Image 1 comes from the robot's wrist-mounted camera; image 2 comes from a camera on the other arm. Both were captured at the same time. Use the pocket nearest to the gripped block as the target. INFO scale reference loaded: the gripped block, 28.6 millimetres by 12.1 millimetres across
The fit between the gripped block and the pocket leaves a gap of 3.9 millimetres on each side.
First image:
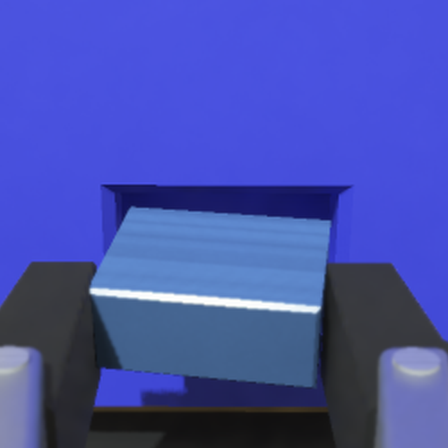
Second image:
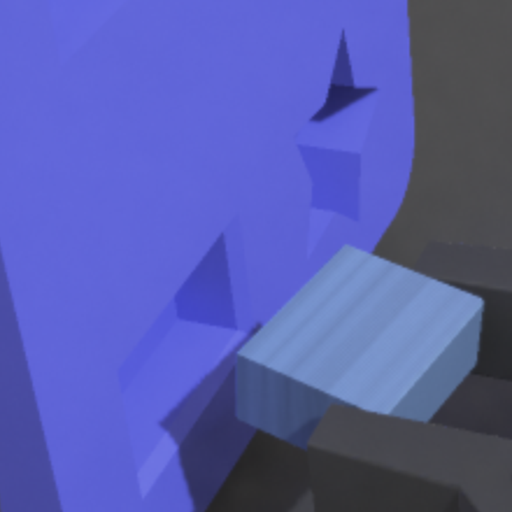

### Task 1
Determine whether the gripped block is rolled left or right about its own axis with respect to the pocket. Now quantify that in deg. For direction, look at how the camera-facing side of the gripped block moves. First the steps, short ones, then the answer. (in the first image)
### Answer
Across its leading end, its midline runs from [136, 242] to [325, 256]
Matched to the pocket, that would run from [136, 242] to [325, 256]
So it's rolled about 0°
So: 0 degrees
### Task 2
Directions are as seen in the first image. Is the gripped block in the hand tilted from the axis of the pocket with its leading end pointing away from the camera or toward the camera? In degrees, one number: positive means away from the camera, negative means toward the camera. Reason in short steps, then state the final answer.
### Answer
Leading end at [229, 249]
20 mm back along its center line: [206, 326]
If it were straight, that would be at [232, 310]
The difference has a component of 17.0 px away from the camera
At about 7.13 px/mm, that's 17.0 / 7.13 = 2.4 mm
Its tail end leans asin(2.4 / 20) = 7° that way, so its leading end points toward the camera
So: -7
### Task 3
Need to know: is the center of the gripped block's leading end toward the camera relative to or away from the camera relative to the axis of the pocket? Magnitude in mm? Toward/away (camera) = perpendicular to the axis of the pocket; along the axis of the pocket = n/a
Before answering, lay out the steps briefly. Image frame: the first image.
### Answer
The first image: leading end at [229, 249], pocket at [226, 254]
The second image: leading end at [289, 328], pocket at [191, 351]
Let g be the gap along the axis, d the offset away from the first image's camera, and s the offset to the right in the first image
s ≈ 0.5 mm
In the first image it looks -0.7 mm out along the axis: 0.38 g + 0.92 d = -0.7
In the second image it looks 13.0 mm out along the axis: 0.91 g + 0.29 d + 0.29 s = 13.0
Solving: g = 16.5 mm, d = -7.6 mm
So: toward, 7.6 mm
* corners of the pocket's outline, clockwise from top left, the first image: [113, 196], [340, 197], [333, 309], [117, 308]
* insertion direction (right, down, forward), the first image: [0.00, -0.38, 0.92]
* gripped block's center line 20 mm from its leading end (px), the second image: [412, 380]
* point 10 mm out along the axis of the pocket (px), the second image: [253, 363]
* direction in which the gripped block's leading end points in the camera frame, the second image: [-0.84, -0.37, 0.39]
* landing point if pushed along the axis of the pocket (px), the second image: [185, 309]
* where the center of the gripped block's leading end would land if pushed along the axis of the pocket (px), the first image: [227, 210]
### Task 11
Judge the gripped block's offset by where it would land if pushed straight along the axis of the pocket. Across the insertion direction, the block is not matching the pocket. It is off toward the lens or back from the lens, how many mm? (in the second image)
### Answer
Toward the lens, 4.9 mm.
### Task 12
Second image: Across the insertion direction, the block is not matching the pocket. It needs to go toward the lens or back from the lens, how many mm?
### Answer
Back from the lens, 4.9 mm.
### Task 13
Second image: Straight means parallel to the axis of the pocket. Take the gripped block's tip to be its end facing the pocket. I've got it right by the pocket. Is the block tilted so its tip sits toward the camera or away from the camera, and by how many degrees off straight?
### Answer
Tip away from the camera, 2°
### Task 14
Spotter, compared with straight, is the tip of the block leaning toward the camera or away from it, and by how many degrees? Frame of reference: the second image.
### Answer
Away from the camera, 2°
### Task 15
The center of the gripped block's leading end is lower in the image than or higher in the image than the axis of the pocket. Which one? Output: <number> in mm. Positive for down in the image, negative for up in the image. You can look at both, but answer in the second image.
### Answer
-5.9
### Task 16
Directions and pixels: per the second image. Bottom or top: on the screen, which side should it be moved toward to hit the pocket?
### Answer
bottom
